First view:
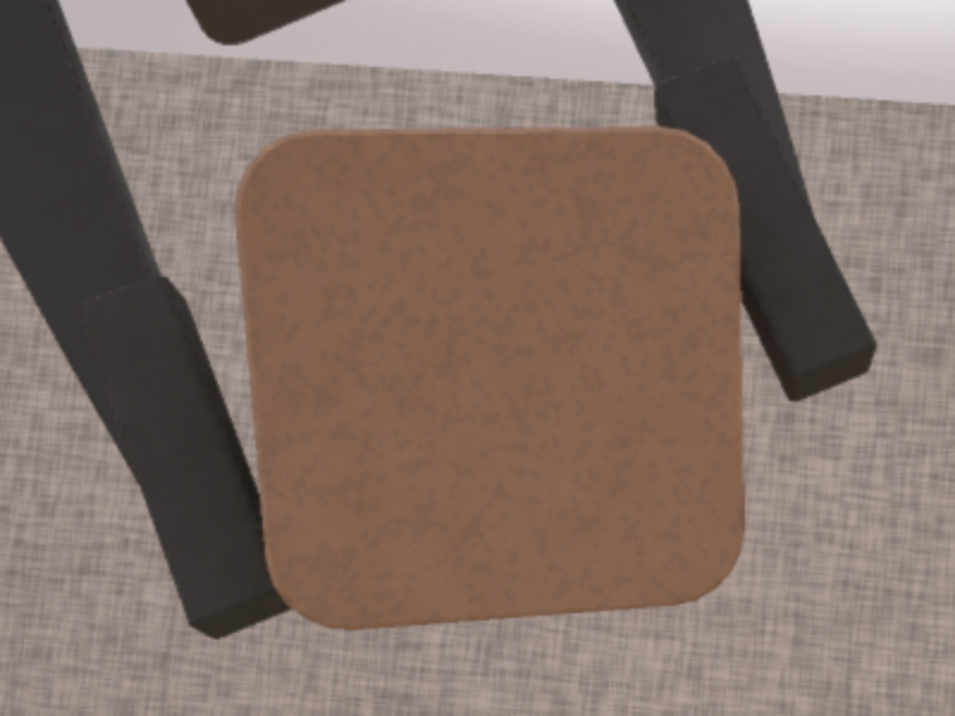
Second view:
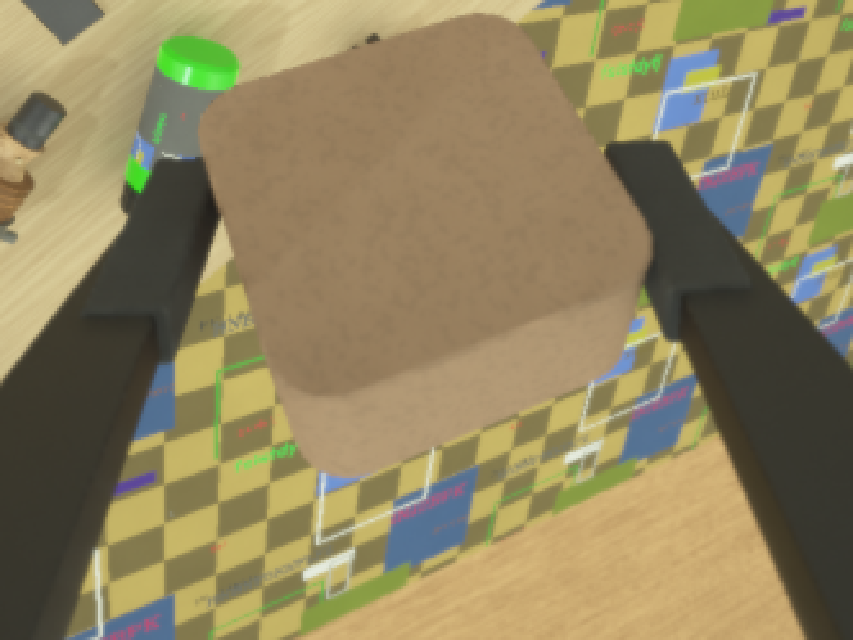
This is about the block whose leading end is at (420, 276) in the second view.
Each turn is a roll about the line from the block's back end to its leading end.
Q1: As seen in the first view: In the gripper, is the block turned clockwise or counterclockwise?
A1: clockwise
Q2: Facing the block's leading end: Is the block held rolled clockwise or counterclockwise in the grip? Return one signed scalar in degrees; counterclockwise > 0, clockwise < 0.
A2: -19
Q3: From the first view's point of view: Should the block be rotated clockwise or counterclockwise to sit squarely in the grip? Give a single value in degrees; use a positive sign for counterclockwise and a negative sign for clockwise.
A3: 19
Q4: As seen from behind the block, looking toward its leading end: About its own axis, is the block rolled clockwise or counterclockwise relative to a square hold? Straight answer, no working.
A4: counterclockwise
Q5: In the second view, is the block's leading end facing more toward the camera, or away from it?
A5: away
